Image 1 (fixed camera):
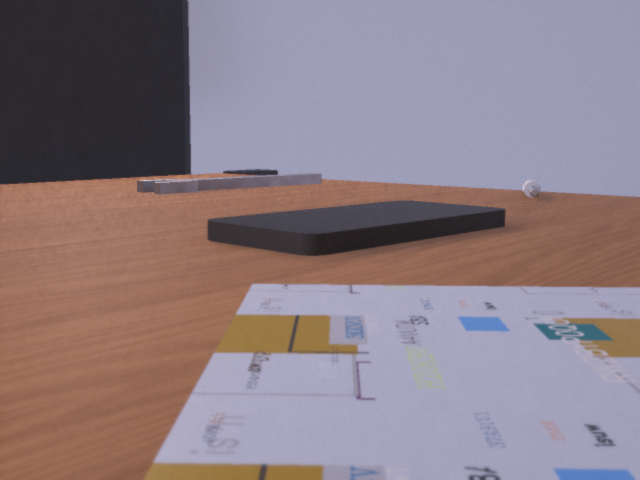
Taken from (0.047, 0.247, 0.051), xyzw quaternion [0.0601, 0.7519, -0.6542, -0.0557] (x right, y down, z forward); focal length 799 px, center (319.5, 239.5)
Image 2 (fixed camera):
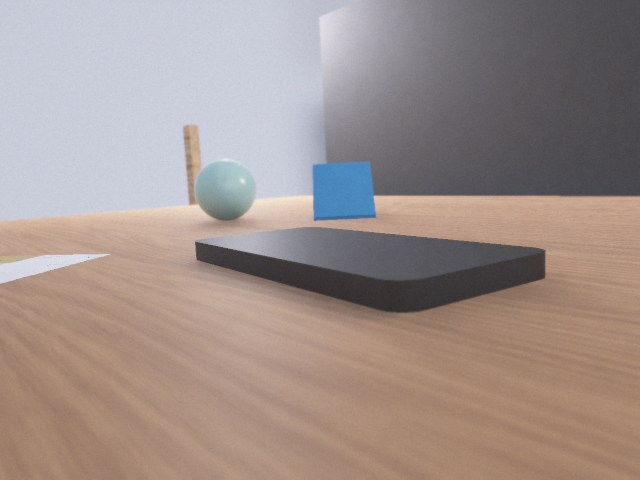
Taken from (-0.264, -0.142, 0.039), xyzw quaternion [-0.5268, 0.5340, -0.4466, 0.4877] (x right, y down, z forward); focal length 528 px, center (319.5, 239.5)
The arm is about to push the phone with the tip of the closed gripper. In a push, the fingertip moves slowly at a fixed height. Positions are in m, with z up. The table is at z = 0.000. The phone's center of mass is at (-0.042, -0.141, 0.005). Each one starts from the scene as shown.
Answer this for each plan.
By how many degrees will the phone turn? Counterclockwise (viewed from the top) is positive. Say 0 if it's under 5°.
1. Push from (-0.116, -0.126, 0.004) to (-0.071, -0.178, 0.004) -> 31
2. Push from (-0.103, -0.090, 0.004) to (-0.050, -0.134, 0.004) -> 0
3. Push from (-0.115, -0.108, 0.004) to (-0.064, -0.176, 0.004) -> 33
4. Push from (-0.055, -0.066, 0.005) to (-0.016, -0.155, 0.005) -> -36
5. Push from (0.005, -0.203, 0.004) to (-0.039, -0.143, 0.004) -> 0
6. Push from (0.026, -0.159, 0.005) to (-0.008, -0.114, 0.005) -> 26
